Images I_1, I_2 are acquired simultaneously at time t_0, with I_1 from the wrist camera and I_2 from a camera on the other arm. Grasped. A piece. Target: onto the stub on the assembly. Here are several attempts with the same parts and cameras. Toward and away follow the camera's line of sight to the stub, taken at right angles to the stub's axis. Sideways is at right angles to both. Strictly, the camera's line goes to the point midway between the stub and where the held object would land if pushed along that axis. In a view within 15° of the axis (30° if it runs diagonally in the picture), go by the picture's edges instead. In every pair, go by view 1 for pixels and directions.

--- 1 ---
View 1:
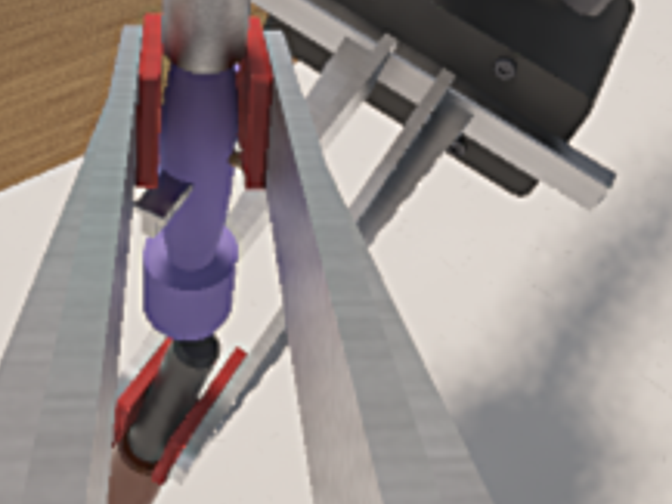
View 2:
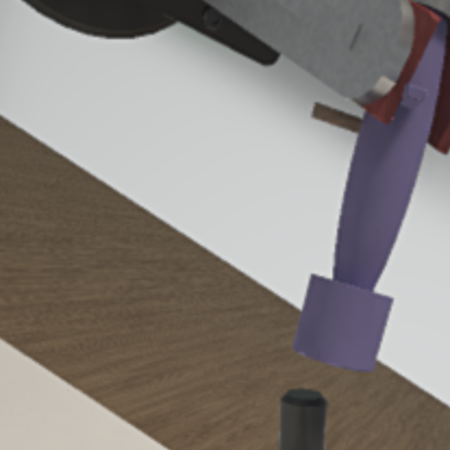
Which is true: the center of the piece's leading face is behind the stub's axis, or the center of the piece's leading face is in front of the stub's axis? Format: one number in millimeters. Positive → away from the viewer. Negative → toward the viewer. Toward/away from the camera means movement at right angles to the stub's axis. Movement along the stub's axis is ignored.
1
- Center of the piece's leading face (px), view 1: (187, 302)
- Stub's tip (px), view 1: (198, 342)
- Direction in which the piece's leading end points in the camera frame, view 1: [-0.12, 0.78, 0.61]

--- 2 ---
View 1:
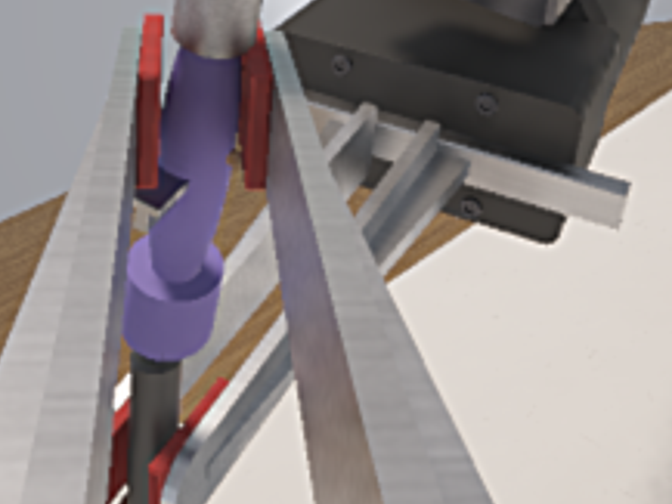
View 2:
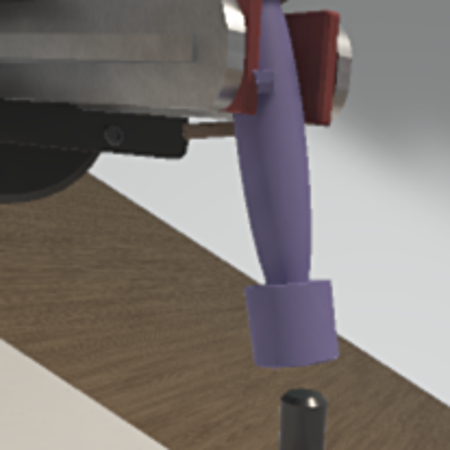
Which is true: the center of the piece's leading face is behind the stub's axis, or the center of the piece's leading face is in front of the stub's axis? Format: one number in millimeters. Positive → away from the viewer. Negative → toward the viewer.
-1
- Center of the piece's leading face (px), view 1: (166, 323)
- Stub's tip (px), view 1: (156, 350)
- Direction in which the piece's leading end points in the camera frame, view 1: [-0.19, 0.84, 0.50]

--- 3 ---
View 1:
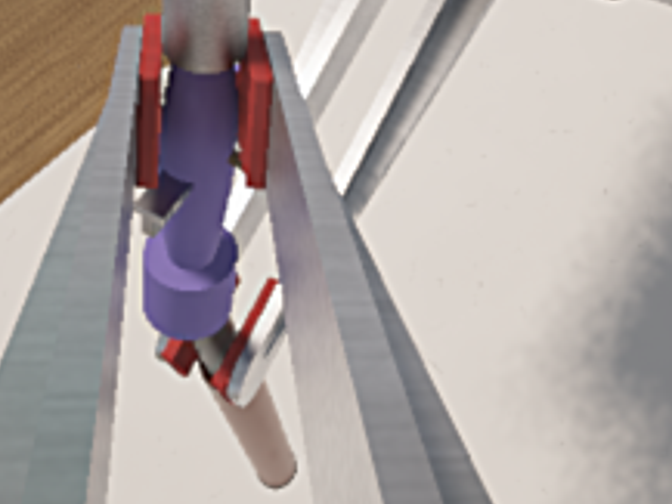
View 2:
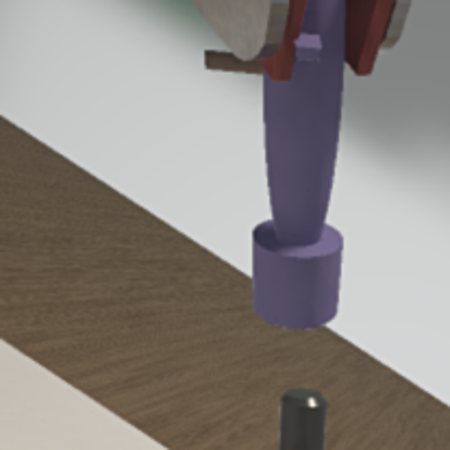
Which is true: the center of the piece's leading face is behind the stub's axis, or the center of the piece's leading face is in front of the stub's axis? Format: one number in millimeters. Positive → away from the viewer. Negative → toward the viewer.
-3
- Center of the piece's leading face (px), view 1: (187, 302)
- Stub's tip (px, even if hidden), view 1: (201, 306)
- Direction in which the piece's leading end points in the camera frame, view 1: [-0.12, 0.78, 0.61]

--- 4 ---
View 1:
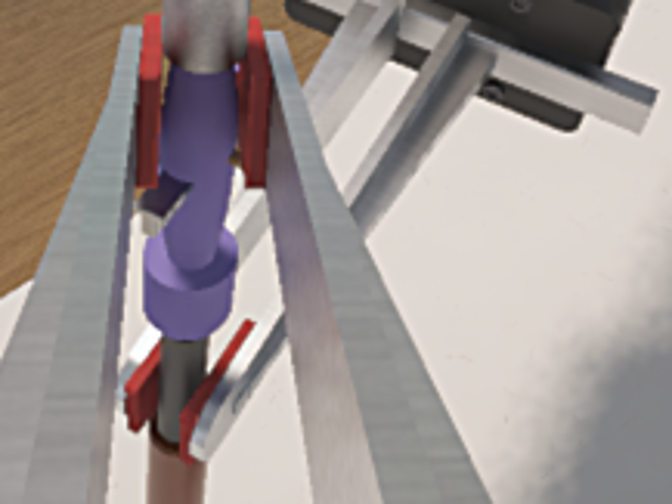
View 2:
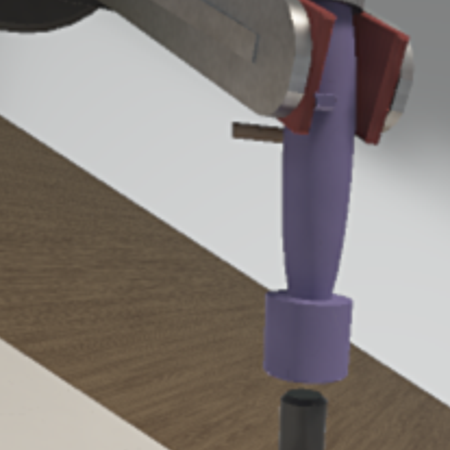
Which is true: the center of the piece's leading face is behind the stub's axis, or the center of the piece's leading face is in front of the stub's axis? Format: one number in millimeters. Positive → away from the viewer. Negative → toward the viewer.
0
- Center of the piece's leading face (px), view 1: (187, 302)
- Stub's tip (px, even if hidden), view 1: (186, 316)
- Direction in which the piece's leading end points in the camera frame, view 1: [-0.12, 0.78, 0.61]

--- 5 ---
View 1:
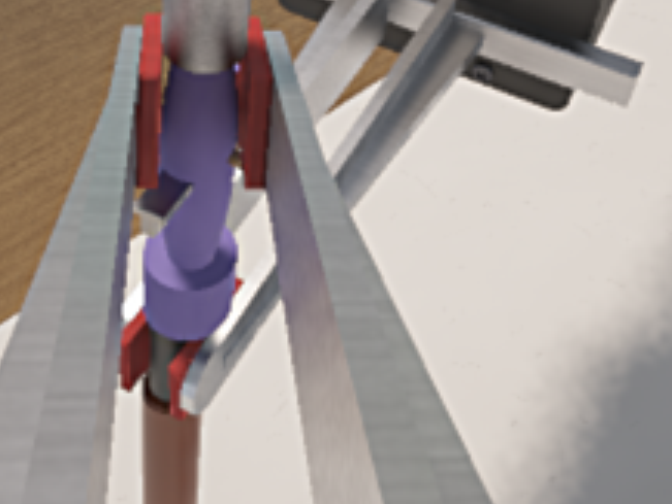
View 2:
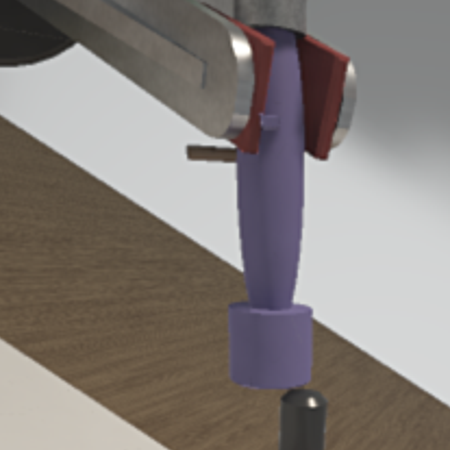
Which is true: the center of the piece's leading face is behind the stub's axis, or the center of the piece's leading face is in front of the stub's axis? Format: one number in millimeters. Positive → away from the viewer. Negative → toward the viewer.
-6
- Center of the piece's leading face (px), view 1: (187, 302)
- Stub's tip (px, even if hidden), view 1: (174, 267)
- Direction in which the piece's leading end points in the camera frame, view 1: [-0.12, 0.78, 0.61]

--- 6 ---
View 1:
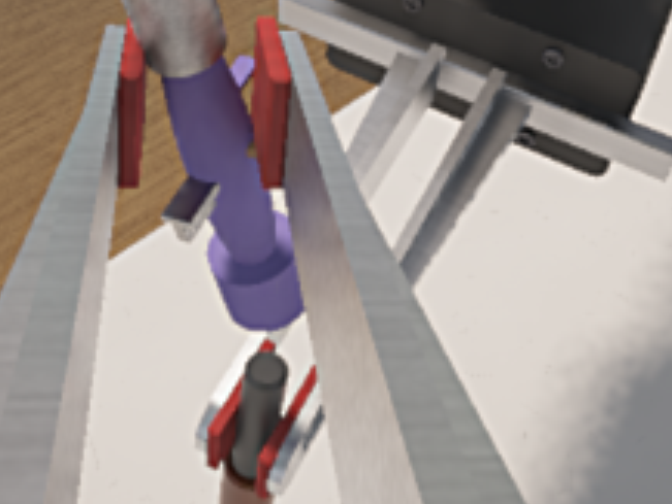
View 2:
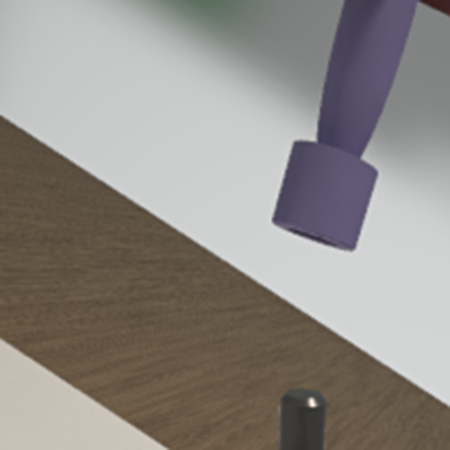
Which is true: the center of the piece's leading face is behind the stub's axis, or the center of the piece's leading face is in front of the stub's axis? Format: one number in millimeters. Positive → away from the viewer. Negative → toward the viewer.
-3
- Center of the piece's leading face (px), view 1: (269, 294)
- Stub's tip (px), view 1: (267, 367)
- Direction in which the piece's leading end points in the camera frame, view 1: [0.17, 0.76, 0.63]
